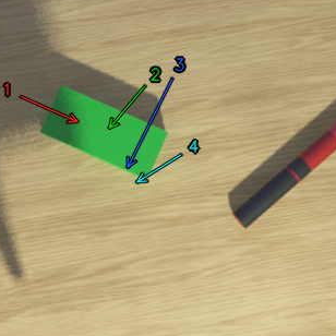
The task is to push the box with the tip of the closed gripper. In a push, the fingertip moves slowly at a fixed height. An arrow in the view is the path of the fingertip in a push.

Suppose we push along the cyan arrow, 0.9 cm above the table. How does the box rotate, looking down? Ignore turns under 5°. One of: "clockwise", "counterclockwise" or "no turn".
clockwise
